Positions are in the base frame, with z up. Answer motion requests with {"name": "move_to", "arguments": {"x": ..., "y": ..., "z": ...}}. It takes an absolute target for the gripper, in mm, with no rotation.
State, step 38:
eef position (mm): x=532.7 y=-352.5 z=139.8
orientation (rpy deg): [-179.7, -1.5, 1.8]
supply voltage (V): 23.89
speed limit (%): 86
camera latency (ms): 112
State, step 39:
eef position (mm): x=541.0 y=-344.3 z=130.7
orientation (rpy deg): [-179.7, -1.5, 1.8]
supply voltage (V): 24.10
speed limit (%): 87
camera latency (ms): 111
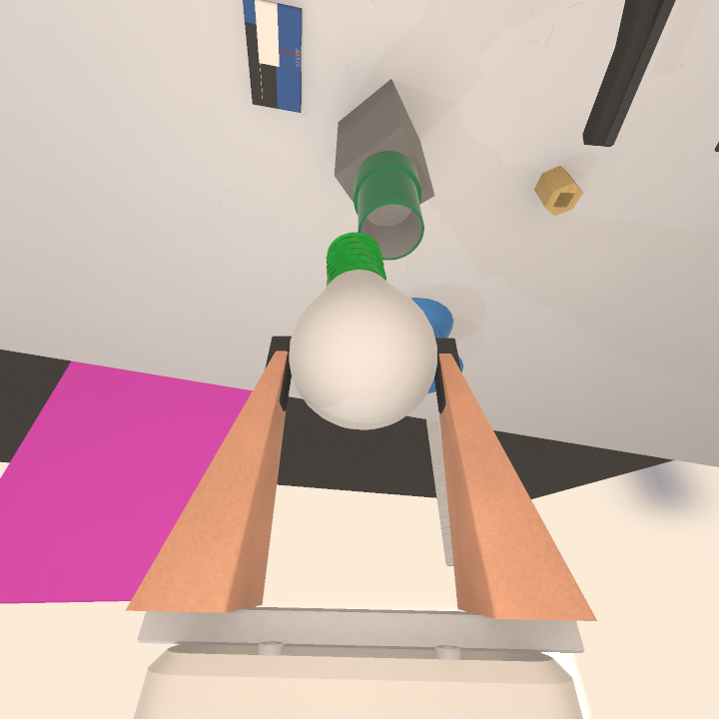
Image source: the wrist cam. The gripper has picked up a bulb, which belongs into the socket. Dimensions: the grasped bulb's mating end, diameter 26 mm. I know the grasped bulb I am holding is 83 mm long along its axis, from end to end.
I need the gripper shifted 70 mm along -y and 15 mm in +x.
{"name": "move_to", "arguments": {"x": 556.0, "y": -414.3, "z": 130.7}}
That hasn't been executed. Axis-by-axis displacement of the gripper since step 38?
x=8.3 y=8.2 z=-9.1
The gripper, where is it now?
x=541.0 y=-344.3 z=130.7
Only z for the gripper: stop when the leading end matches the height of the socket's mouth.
{"name": "move_to", "arguments": {"x": 541.0, "y": -344.3, "z": 127.4}}
